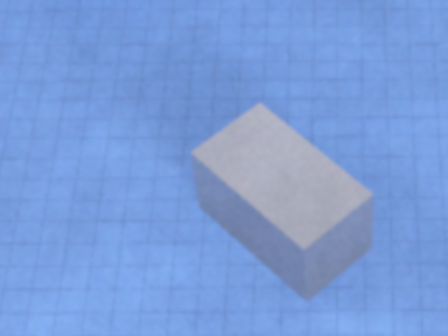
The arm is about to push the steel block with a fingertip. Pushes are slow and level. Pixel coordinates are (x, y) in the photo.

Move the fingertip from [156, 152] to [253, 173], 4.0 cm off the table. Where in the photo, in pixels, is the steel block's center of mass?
[283, 201]

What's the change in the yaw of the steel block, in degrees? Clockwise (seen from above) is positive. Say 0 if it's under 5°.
0
